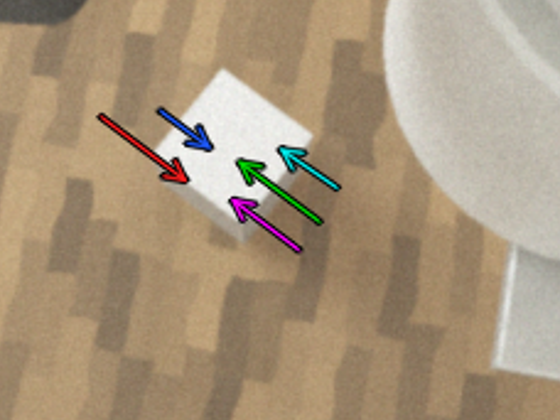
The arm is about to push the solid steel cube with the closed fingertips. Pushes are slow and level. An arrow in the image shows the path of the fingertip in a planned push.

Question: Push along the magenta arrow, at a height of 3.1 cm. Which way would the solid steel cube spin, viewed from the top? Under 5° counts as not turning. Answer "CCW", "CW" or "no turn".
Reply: CW
